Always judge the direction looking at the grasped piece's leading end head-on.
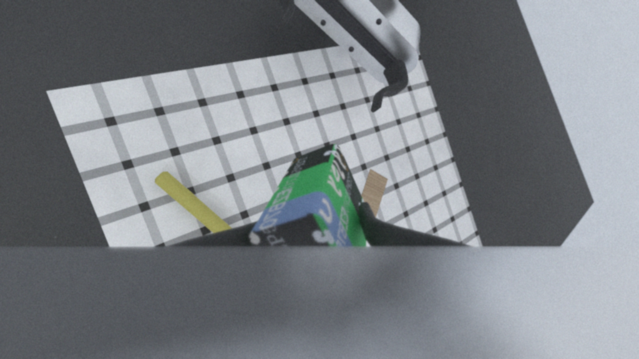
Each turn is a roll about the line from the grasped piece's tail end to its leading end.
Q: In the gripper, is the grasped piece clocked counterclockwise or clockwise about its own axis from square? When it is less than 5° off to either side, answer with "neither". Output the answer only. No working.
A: Clockwise

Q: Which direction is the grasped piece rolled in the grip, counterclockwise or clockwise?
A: Clockwise
